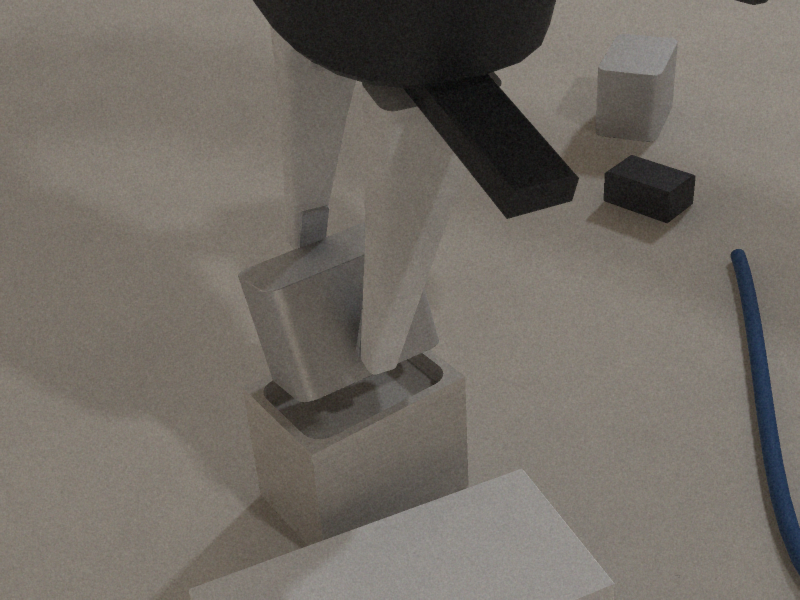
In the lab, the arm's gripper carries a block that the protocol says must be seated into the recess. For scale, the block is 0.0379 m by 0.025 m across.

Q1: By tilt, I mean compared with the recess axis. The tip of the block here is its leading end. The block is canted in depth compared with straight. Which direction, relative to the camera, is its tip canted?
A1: Toward the camera

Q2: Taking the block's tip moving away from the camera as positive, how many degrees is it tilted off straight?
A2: -15°

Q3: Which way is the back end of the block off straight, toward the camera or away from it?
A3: Away from the camera, by 15°.

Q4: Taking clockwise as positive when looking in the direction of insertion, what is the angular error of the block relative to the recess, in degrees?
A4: 8°

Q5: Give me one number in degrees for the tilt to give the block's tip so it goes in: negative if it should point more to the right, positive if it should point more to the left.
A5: +11°

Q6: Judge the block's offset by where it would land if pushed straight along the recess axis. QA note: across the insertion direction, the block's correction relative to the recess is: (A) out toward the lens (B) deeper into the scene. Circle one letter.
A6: A

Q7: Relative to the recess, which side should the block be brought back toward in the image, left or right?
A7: Left

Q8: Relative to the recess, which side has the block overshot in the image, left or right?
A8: Right

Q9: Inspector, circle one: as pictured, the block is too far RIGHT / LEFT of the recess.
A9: Right
